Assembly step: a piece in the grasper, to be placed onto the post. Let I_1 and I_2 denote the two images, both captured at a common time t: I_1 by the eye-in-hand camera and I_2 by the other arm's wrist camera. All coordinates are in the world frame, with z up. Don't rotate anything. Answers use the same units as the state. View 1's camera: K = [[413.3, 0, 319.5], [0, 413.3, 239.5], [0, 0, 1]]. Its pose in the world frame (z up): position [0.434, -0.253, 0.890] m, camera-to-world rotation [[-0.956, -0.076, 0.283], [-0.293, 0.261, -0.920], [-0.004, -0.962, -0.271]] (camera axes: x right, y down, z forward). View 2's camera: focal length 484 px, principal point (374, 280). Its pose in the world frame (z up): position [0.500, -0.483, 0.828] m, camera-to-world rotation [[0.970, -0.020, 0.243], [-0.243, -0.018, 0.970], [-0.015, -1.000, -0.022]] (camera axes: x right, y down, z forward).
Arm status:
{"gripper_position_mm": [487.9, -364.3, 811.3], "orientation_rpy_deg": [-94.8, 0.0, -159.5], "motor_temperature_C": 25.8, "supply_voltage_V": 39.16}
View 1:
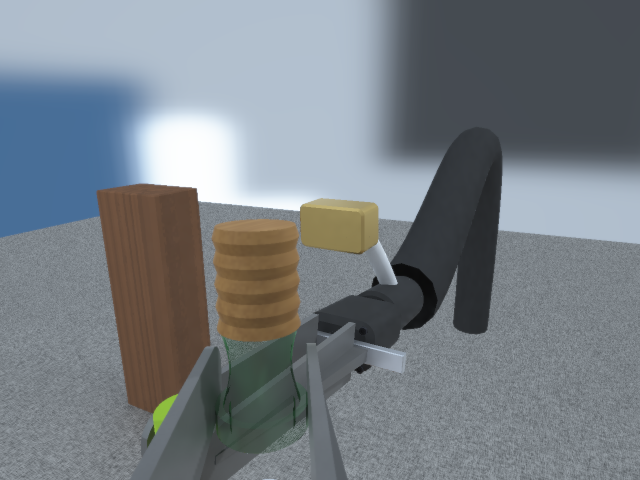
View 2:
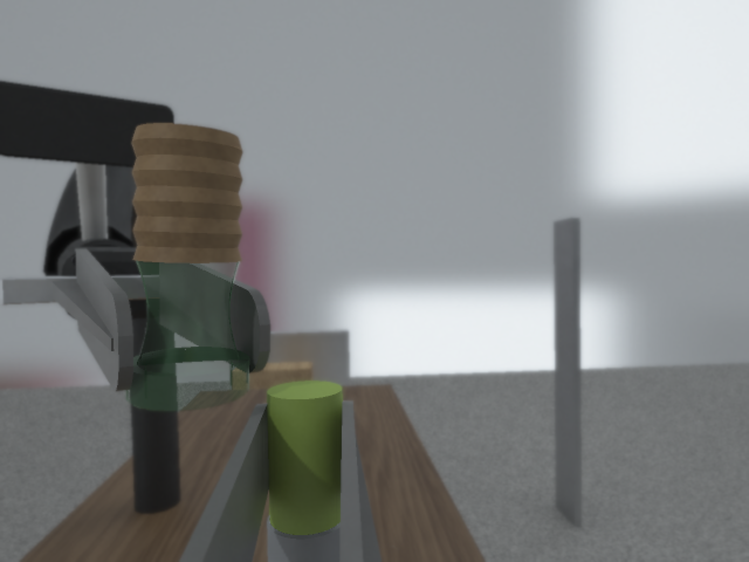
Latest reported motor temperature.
25.8 C
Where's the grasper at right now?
[487.9, -364.3, 811.3]
